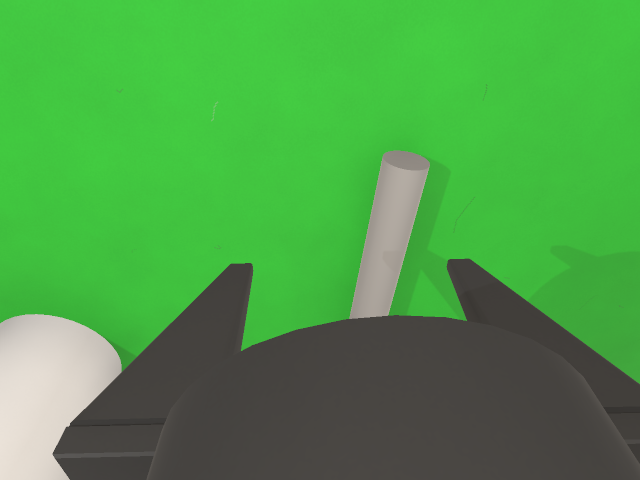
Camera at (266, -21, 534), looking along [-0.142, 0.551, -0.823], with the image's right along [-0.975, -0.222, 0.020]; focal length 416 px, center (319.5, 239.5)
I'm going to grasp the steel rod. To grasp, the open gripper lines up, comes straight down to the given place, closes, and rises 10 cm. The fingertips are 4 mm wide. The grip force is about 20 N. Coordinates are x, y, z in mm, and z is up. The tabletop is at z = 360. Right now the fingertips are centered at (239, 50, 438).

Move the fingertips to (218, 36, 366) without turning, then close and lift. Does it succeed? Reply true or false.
false

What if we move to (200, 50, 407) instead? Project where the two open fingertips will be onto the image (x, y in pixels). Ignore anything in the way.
(366, 232) and (521, 229)

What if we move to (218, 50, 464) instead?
(321, 348) and (551, 343)

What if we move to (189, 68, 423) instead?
(386, 304) and (543, 301)

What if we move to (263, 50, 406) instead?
(194, 199) and (358, 196)

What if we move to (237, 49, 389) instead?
(272, 190) and (418, 187)

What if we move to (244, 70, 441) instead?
(224, 321) and (407, 317)

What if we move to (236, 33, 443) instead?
(268, 230) and (485, 226)

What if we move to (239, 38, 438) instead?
(258, 233) and (464, 229)
